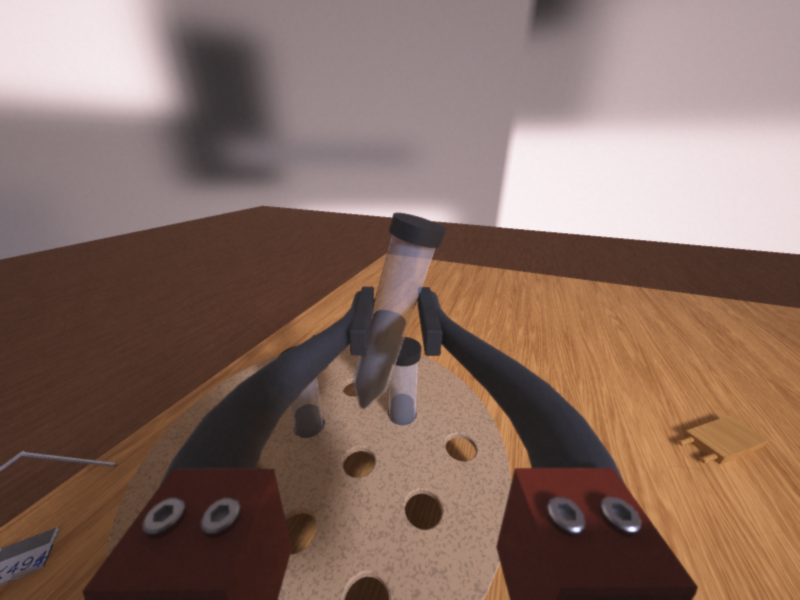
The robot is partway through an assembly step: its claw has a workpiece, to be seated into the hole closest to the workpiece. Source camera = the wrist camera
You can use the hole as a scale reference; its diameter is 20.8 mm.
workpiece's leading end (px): (363, 406)
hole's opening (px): (358, 461)
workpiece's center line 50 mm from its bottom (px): (384, 336)
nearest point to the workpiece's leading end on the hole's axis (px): (355, 409)
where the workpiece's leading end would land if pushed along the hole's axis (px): (366, 458)

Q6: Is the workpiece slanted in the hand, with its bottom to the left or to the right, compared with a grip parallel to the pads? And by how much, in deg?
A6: left, 15°

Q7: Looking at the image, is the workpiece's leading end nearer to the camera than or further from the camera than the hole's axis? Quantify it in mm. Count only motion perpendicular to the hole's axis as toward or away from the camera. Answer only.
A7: further, 1 mm

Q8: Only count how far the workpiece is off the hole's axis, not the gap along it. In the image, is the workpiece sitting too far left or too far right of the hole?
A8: Right

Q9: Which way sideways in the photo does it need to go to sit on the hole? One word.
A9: left

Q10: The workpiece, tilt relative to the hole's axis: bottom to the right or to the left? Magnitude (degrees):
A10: left, 15°
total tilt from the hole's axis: 15°
